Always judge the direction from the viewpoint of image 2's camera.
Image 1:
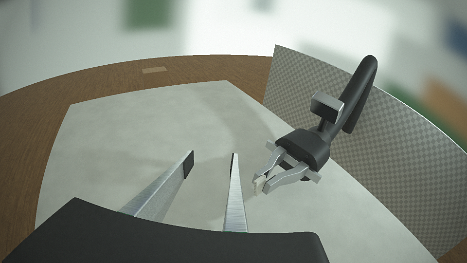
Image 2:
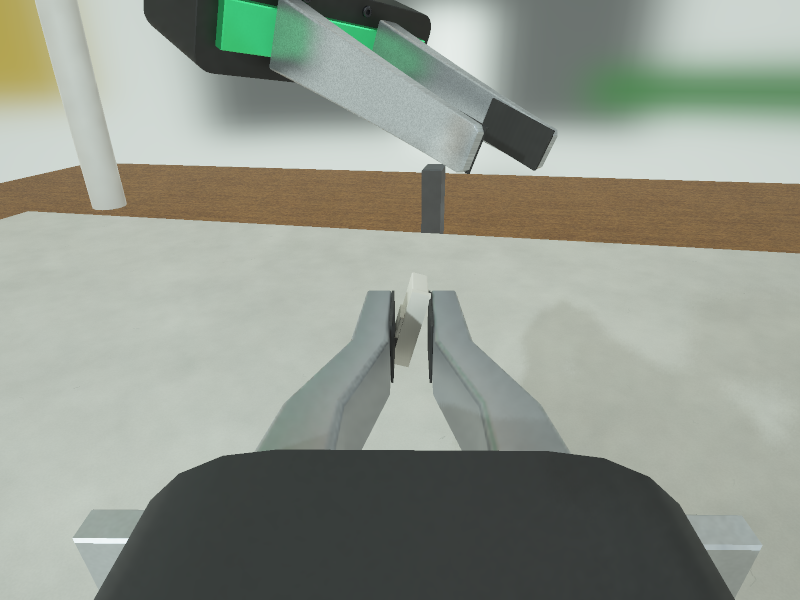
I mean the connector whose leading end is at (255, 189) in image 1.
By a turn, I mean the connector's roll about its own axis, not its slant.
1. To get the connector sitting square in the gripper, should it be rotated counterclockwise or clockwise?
counterclockwise
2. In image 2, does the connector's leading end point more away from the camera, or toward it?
away
